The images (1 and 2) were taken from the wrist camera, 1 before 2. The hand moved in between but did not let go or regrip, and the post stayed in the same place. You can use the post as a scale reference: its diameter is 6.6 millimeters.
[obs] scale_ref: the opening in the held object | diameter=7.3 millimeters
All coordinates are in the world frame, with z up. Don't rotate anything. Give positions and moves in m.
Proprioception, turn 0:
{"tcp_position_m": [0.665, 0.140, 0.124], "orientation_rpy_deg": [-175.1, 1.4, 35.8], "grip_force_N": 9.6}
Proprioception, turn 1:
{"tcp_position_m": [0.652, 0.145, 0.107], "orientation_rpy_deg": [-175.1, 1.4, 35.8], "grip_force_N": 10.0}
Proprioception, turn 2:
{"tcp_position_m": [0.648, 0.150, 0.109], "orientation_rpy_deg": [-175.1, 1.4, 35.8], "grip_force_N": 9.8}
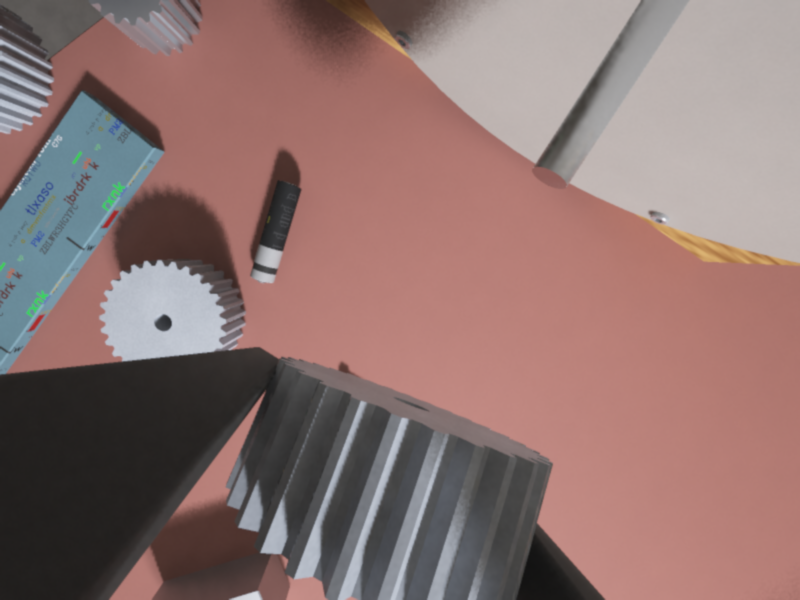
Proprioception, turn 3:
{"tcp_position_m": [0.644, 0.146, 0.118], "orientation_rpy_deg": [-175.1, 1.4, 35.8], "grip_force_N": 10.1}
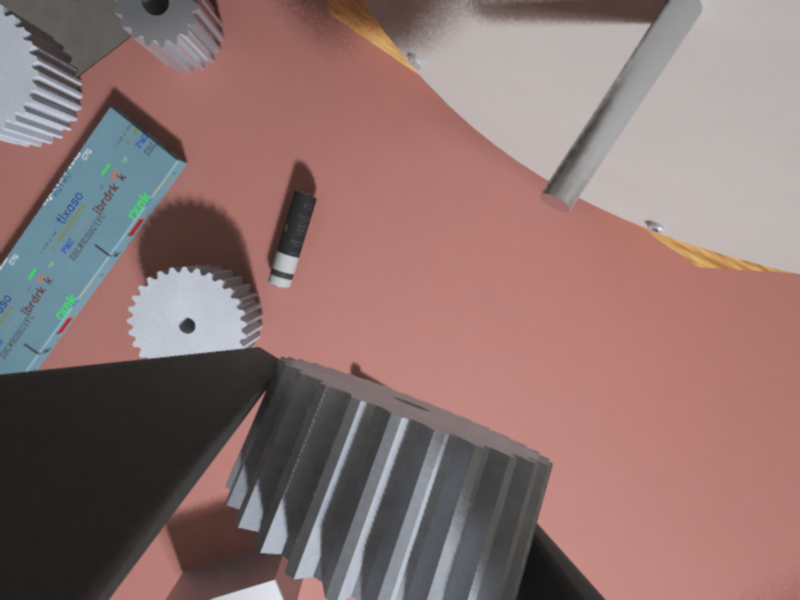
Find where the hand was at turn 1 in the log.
[0.652, 0.145, 0.107]
